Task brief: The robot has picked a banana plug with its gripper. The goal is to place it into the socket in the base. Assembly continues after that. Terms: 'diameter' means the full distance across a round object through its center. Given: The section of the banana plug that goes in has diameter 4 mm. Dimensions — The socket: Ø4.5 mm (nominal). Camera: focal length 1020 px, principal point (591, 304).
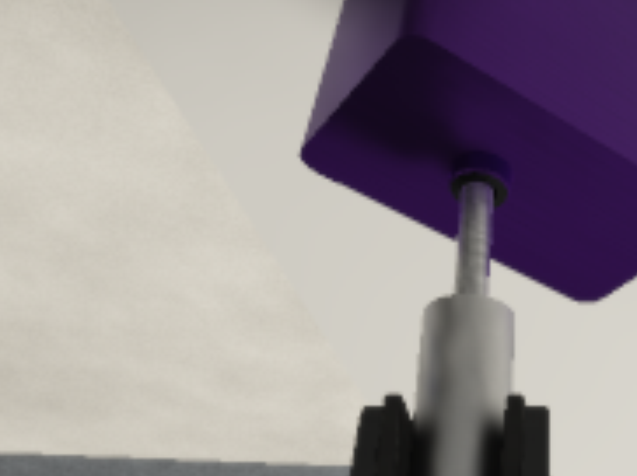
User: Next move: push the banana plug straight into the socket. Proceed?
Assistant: No. Swing the banana plug's rear end 4° left and 5° to the near side, pivoting on its tip. Shift the banana plug 1.0 mm to the far side. Then guide it straight in.
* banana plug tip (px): (477, 187)
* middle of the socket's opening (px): (479, 191)
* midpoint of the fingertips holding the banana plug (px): (459, 411)
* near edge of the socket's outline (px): (480, 179)
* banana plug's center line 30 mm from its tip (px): (462, 413)
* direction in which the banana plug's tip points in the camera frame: [0.00, -0.88, 0.48]
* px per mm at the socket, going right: 8.1
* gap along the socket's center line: 0.3 mm
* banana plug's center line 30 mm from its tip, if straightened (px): (445, 402)
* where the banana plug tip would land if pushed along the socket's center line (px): (478, 185)
